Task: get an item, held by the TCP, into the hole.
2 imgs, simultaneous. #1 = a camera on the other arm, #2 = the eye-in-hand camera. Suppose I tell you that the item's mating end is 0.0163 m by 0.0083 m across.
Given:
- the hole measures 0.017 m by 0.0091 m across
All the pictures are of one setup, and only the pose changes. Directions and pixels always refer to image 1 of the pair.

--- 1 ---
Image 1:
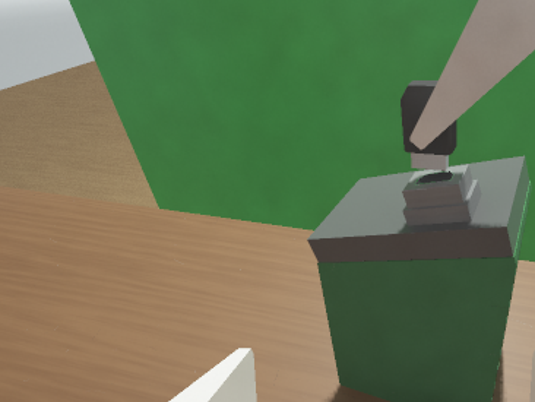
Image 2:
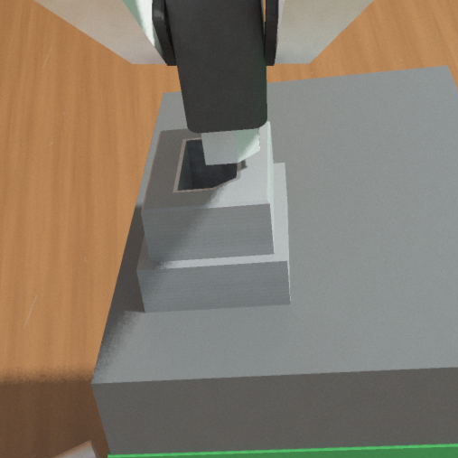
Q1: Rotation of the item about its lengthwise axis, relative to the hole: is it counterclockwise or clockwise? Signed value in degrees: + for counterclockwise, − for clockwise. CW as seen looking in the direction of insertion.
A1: 0.0
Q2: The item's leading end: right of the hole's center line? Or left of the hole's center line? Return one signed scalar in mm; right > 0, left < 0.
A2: -0.3
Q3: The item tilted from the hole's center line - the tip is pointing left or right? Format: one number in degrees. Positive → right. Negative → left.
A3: -12.8
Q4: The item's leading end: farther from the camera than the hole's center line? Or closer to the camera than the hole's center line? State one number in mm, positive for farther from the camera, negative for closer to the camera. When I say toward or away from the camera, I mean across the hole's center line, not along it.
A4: 4.7
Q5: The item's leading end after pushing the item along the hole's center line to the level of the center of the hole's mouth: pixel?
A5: (433, 173)

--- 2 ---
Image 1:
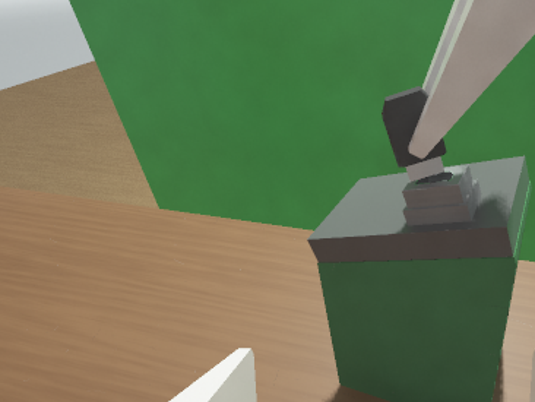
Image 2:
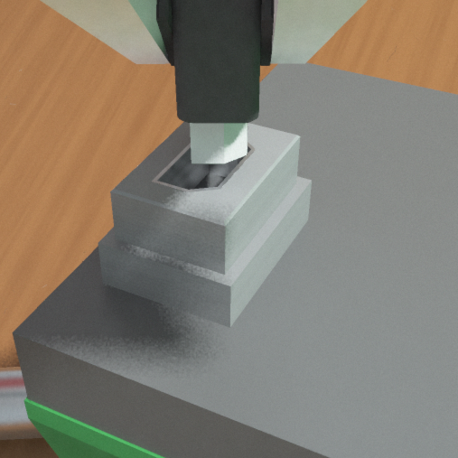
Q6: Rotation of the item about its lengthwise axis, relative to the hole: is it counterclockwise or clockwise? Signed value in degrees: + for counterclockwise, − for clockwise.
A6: 24.4
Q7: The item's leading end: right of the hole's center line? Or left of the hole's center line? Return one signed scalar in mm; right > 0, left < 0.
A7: -3.4
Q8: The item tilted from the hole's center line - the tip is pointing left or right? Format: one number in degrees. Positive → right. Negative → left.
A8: -0.7
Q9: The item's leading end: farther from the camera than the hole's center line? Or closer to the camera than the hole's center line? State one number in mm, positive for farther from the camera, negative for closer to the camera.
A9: 1.7
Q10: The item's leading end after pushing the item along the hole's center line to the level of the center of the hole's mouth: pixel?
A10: (427, 178)

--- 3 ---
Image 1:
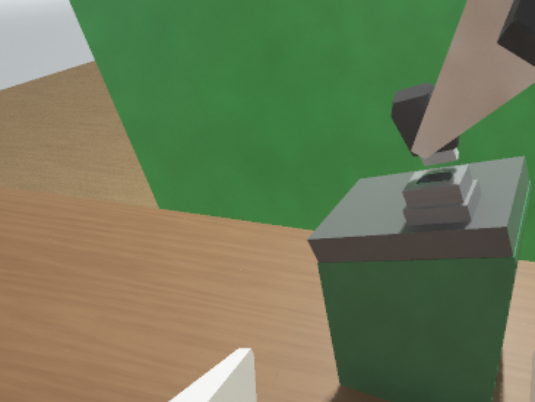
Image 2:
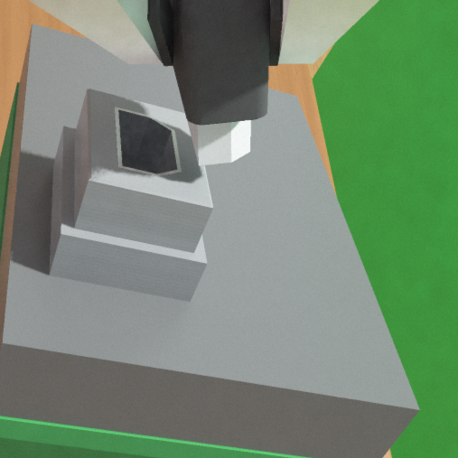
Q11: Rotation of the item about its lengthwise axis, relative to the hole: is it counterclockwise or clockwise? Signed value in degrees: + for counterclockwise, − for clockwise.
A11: 2.0
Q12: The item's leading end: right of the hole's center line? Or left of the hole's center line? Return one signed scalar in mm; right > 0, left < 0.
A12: 5.7
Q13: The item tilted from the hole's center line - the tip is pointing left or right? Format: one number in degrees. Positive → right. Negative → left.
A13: 7.9
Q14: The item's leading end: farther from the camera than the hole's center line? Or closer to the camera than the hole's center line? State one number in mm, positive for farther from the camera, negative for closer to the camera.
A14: 8.3
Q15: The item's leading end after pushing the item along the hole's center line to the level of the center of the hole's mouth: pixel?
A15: (445, 167)

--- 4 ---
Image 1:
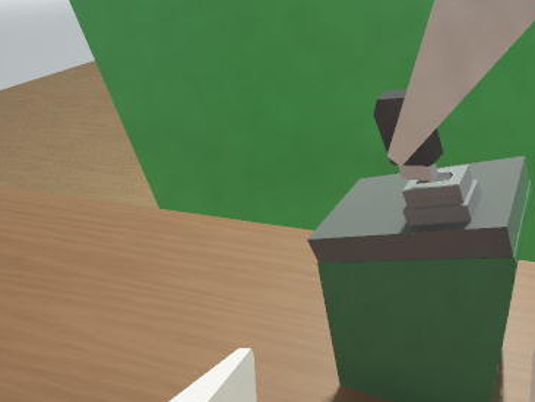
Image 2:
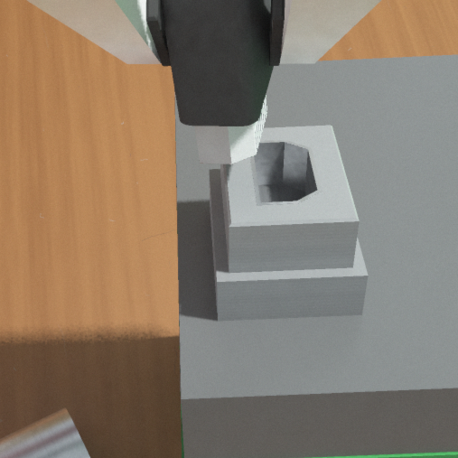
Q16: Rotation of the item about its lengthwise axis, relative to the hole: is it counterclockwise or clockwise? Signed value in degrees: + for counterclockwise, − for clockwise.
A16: -13.9
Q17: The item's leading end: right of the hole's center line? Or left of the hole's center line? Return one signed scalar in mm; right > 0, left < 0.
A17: -5.4
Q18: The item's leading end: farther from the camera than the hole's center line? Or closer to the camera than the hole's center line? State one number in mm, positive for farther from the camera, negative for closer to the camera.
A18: -6.0
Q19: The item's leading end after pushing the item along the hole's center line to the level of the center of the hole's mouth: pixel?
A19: (425, 186)

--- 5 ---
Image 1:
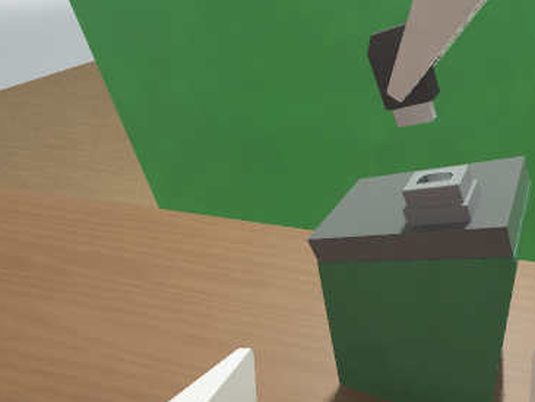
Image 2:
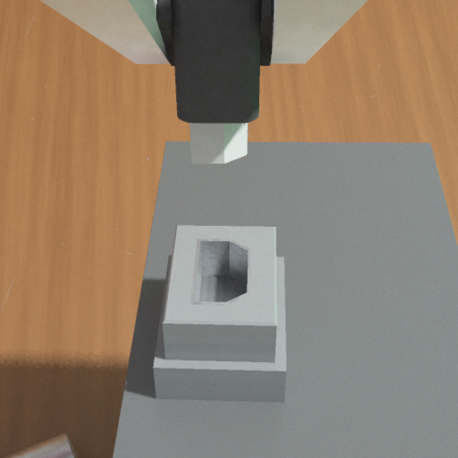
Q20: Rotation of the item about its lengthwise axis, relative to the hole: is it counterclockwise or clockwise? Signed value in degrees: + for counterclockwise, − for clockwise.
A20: 0.0
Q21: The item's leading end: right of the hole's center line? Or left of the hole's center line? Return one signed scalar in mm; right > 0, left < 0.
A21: 0.0
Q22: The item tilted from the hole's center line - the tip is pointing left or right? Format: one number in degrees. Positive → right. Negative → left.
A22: 0.0
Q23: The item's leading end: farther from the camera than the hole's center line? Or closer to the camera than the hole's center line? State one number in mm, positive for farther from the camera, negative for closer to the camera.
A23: 0.0
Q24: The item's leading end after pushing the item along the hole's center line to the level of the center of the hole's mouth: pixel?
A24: (435, 177)

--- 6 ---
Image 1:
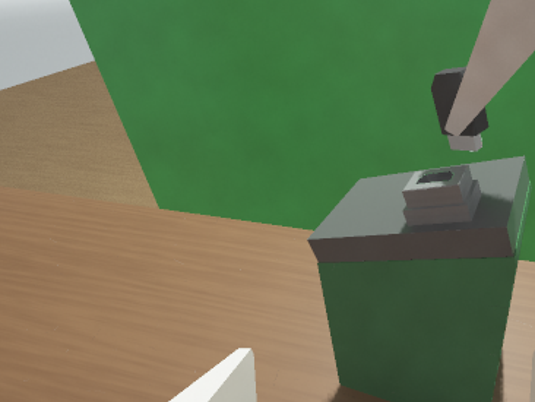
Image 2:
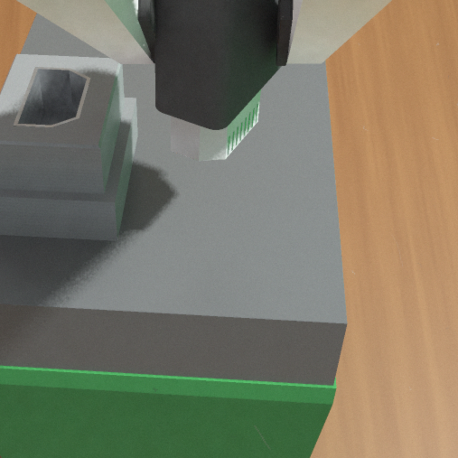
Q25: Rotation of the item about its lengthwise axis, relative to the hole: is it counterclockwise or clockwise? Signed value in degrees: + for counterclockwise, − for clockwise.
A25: -25.0
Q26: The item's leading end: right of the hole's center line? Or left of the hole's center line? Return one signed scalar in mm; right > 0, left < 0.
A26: 18.9
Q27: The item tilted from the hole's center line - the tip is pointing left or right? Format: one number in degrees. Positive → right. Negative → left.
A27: -1.5
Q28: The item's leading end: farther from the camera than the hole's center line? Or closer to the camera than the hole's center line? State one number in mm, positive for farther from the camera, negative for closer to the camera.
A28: 23.1
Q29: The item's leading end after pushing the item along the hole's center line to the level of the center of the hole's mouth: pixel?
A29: (468, 148)
